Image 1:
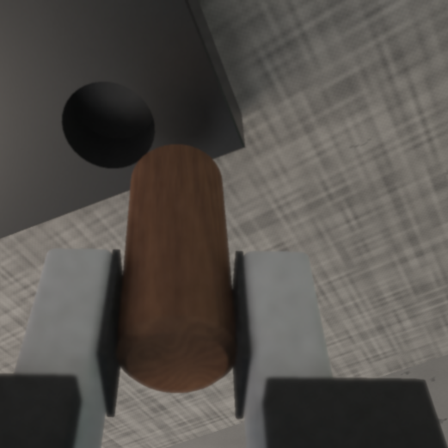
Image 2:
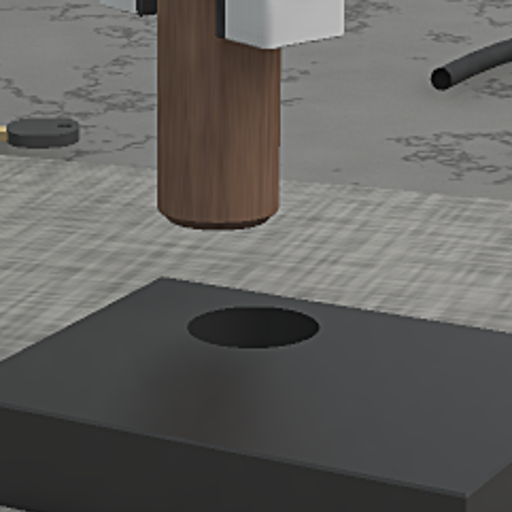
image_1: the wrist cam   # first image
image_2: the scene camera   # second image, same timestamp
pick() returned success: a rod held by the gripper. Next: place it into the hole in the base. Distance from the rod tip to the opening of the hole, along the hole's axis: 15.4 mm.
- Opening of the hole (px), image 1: [108, 127]
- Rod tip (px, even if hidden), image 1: [176, 180]
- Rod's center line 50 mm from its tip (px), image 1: [177, 332]
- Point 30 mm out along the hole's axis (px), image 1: [94, 193]
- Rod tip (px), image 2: [218, 218]
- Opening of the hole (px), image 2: [253, 326]
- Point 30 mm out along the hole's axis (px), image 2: [253, 166]
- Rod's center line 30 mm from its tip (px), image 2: [219, 57]
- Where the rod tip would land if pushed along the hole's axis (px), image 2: [218, 297]
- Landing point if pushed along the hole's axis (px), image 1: [178, 148]
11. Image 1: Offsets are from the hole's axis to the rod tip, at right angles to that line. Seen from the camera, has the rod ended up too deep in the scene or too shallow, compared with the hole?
Too deep
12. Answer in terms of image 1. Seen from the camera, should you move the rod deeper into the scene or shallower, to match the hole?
Shallower
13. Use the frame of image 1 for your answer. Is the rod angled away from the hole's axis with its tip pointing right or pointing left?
Left
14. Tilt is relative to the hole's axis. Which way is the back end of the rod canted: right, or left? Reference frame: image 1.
It's canted right.
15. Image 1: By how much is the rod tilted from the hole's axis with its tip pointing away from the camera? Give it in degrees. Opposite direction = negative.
-2
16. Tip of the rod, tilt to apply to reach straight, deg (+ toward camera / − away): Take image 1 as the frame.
-2°
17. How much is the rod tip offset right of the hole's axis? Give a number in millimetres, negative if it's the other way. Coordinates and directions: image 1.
18.7
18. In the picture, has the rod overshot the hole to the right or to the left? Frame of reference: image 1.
It has overshot to the right.
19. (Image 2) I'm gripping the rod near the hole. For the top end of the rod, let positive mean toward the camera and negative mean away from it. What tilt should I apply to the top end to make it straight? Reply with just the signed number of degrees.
2
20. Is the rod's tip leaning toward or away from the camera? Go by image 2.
It's leaning toward the camera.
